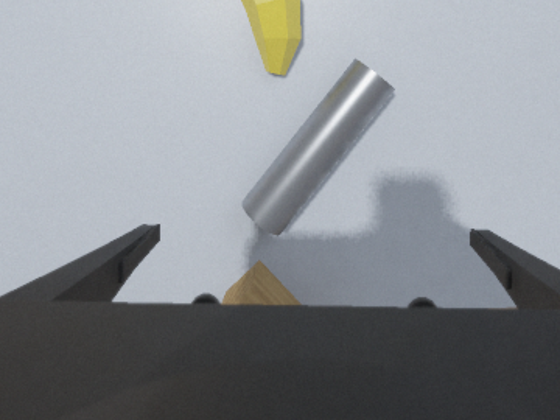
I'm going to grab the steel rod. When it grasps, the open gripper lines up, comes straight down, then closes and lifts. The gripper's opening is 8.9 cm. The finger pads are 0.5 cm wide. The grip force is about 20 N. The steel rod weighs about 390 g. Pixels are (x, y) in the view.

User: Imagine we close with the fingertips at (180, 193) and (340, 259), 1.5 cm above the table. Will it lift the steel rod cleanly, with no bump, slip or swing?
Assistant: No.
